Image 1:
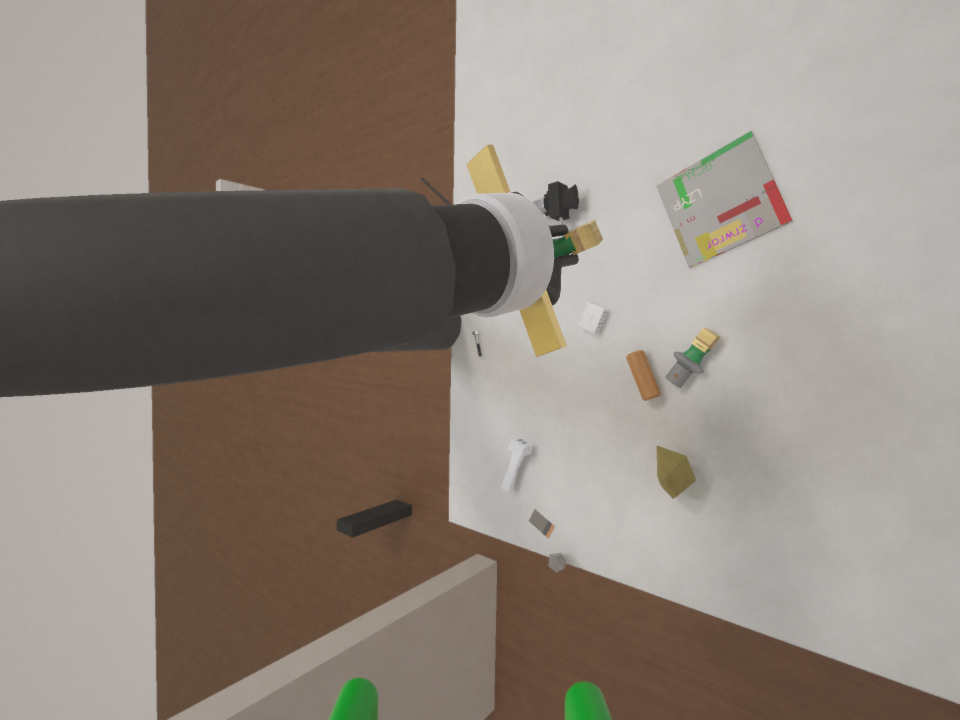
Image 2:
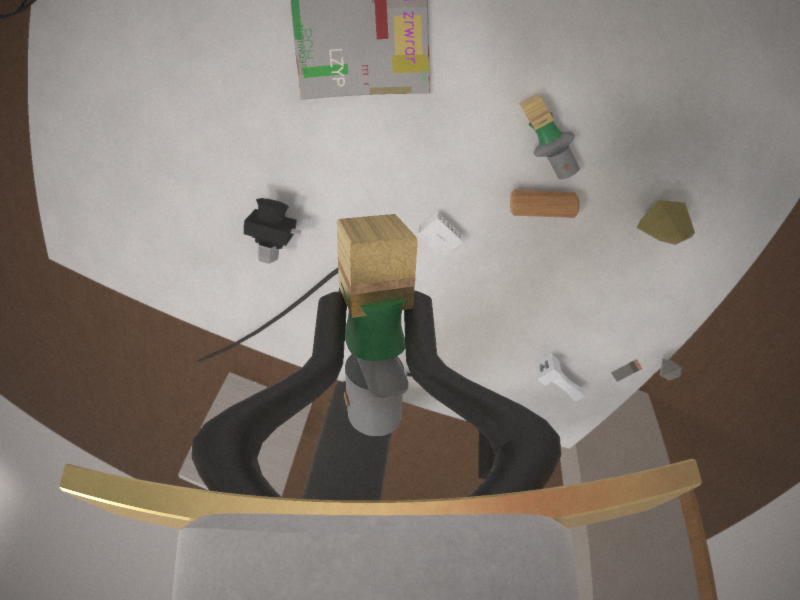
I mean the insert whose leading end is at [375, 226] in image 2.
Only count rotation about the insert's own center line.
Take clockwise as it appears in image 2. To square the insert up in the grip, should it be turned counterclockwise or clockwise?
clockwise

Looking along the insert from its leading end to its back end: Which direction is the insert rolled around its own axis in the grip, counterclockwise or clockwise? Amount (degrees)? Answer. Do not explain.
counterclockwise, 17°
